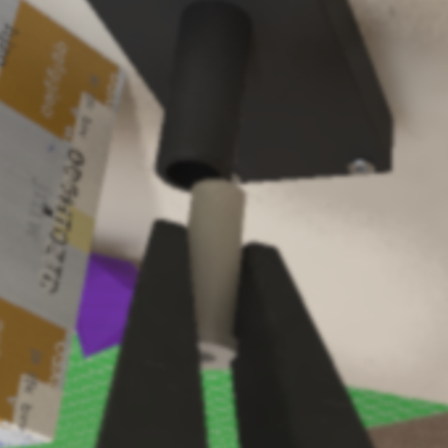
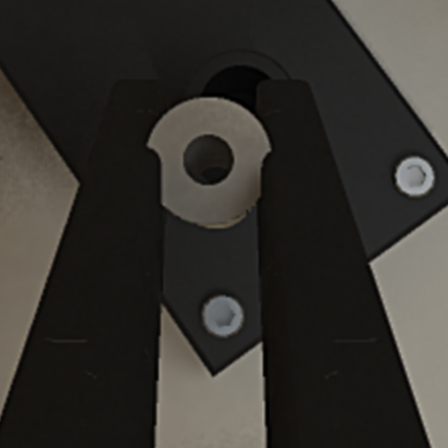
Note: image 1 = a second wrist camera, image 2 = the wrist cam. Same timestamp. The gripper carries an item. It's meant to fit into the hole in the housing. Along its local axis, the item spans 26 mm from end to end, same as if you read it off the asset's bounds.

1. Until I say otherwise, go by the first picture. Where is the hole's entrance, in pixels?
[193, 175]

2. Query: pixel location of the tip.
[219, 194]

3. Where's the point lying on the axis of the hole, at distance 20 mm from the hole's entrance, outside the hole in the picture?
[176, 287]

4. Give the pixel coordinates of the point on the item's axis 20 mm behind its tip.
[204, 317]

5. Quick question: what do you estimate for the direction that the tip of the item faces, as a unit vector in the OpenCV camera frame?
[0.12, -0.91, 0.40]

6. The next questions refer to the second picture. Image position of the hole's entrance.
[240, 105]

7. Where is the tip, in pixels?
[216, 188]

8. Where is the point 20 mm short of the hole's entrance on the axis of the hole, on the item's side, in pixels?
[242, 75]

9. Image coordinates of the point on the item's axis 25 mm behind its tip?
[208, 161]

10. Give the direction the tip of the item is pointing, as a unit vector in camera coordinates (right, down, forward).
[0.02, 0.22, 0.97]

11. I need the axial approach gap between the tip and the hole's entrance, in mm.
8.0 mm

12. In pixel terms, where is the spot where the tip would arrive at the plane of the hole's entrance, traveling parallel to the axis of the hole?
[216, 195]

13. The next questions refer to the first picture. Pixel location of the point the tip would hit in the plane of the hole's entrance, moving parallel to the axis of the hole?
[225, 149]

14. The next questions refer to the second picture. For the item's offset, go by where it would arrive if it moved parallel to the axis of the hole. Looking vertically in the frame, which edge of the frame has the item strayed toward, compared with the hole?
The bottom edge

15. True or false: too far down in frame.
True

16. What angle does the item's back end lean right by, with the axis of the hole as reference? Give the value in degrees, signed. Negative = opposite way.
-1

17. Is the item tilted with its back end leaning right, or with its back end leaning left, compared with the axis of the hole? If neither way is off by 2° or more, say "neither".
neither

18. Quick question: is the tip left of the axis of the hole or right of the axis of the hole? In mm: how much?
left, 2.7 mm

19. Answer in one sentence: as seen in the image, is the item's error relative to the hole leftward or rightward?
Its error is leftward.

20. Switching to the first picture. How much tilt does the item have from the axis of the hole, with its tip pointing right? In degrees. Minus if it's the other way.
-1
